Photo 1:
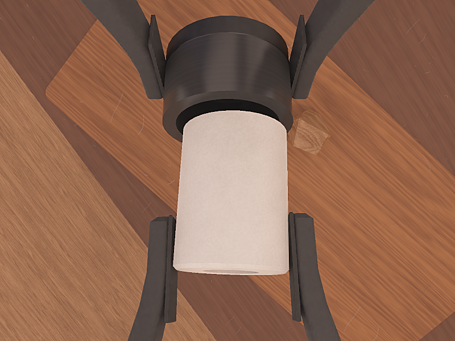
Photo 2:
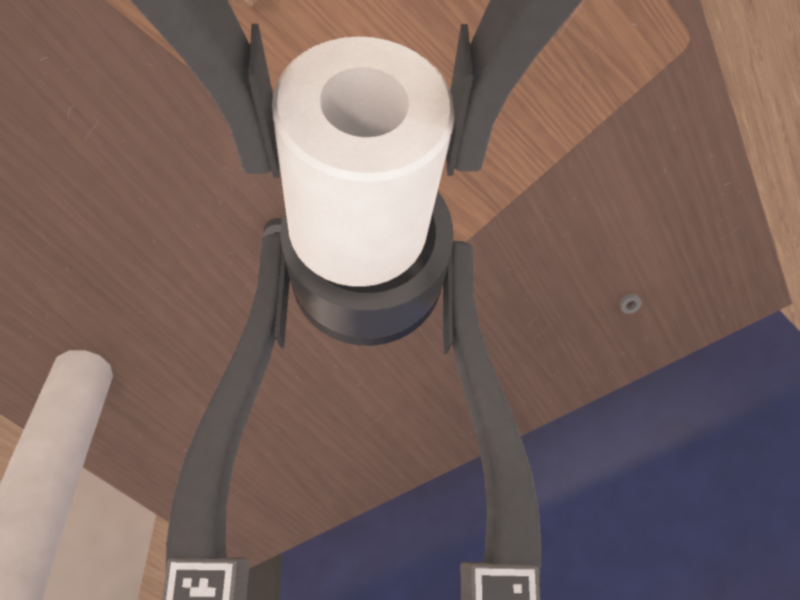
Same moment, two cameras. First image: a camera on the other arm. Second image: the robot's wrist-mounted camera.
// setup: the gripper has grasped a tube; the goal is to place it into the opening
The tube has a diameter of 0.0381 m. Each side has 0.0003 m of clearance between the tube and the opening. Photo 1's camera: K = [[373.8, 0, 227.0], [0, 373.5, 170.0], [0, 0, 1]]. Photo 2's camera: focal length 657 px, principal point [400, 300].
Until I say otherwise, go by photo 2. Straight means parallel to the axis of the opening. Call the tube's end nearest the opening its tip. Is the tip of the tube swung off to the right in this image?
No.

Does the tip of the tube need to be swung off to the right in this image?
Yes.
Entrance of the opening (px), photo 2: [367, 230]

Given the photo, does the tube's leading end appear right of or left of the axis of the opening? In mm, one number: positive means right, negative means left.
-3

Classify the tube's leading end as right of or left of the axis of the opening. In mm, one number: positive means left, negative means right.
3

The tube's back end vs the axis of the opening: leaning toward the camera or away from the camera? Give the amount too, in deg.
Away, 1°
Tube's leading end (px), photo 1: [234, 134]
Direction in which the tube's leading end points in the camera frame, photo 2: [-0.08, 0.41, 0.91]
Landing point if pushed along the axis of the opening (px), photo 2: [358, 230]
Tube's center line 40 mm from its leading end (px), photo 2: [363, 130]
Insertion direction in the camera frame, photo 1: [0.00, -0.94, 0.34]
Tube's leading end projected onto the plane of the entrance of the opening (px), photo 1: [234, 125]
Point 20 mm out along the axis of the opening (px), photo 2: [367, 191]
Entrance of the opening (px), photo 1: [227, 125]
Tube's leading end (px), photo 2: [358, 223]
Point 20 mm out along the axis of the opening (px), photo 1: [228, 176]
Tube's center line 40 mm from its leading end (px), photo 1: [231, 243]

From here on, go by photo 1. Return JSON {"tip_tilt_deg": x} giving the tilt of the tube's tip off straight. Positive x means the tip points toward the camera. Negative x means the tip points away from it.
{"tip_tilt_deg": 2}

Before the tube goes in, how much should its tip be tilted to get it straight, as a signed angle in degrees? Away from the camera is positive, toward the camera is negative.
+2°
